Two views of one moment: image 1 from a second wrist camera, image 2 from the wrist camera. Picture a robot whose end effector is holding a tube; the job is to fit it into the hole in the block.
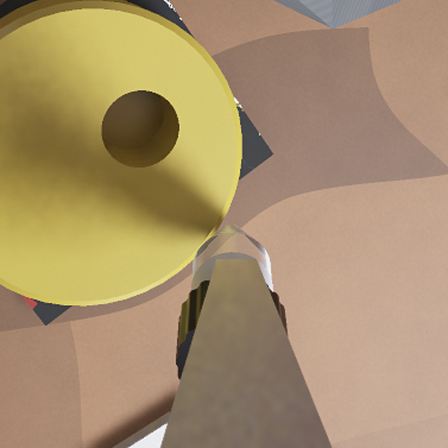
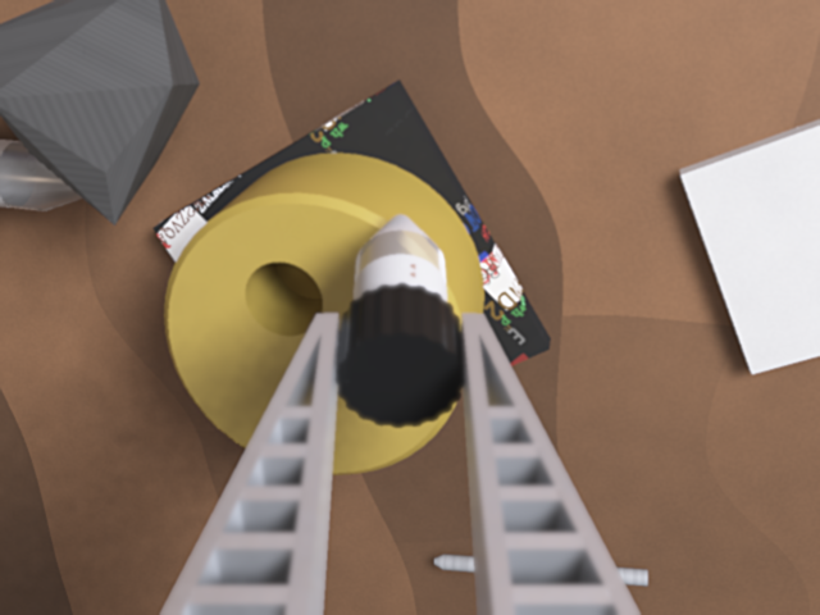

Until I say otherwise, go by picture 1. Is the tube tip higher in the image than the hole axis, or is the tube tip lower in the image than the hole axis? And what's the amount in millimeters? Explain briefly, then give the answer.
Tip at (230, 231), hole at (140, 129)
Gap along the axis ≈ 0.8 mm
Pushed straight in, it lands at (230, 230)
Its miss has a component of 107.2 px toward the bottom of the picture
Scale that way ≈ 4.28 px/mm
Offset = 107.2 / 4.28 = 25.0 mm
Answer: Lower, 25.0 mm

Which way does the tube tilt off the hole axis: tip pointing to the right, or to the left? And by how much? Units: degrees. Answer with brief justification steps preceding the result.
Tip at (230, 231)
10 mm back along its center line: (231, 254)
If it were straight, that would be at (241, 245)
The difference has a component of 9.8 px to the left
At about 4.38 px/mm, that's 9.8 / 4.38 = 2.2 mm
Its back end leans asin(2.2 / 10) = 13° that way, so its tip points to the right
Answer: Right, 13°

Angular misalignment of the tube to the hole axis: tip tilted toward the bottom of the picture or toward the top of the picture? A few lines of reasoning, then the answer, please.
Tip at (230, 231)
10 mm back along its center line: (231, 254)
If it were straight, that would be at (241, 245)
The difference has a component of 9.1 px toward the bottom of the picture
At about 4.4 px/mm, that's 9.1 / 4.4 = 2.1 mm
Its back end leans asin(2.1 / 10) = 12° that way, so its tip points toward the top of the picture
Answer: Up

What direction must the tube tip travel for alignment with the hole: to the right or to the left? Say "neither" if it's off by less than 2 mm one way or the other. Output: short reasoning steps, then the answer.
Tip at (230, 231), hole at (140, 129)
Gap along the axis ≈ 0.8 mm
Pushed straight in, it lands at (230, 230)
Its miss has a component of 89.0 px to the right
Scale that way ≈ 4.29 px/mm
Offset = 89.0 / 4.29 = 20.7 mm
Answer: Left
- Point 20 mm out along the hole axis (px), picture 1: (154, 148)
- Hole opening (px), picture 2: (283, 299)
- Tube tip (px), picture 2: (400, 223)
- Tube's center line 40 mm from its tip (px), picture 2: (400, 353)
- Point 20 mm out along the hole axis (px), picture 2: (252, 340)
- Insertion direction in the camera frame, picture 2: [0.20, -0.40, 0.89]
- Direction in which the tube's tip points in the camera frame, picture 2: [0.00, -0.61, 0.79]
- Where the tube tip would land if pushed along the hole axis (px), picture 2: (401, 222)

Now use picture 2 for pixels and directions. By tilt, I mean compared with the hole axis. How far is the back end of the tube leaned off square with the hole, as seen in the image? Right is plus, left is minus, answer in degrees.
11°

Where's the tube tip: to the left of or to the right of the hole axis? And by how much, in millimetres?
Right, 26.0 mm

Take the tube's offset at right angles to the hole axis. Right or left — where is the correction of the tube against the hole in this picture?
Left
